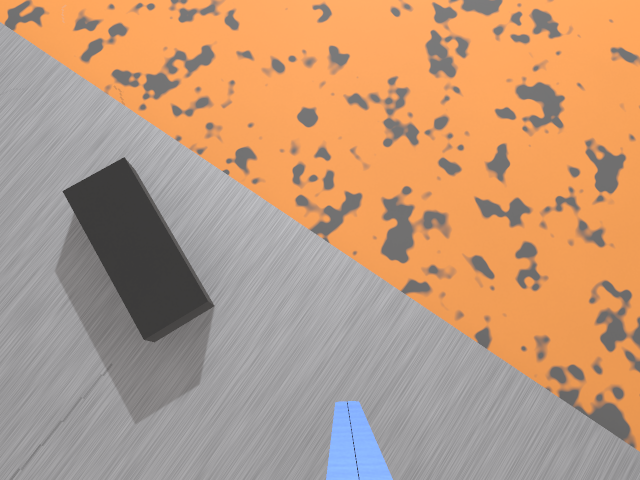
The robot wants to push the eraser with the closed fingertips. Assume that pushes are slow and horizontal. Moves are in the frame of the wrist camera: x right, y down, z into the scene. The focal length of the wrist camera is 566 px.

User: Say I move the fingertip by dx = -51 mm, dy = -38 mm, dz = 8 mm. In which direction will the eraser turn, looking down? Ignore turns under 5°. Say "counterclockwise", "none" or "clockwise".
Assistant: none
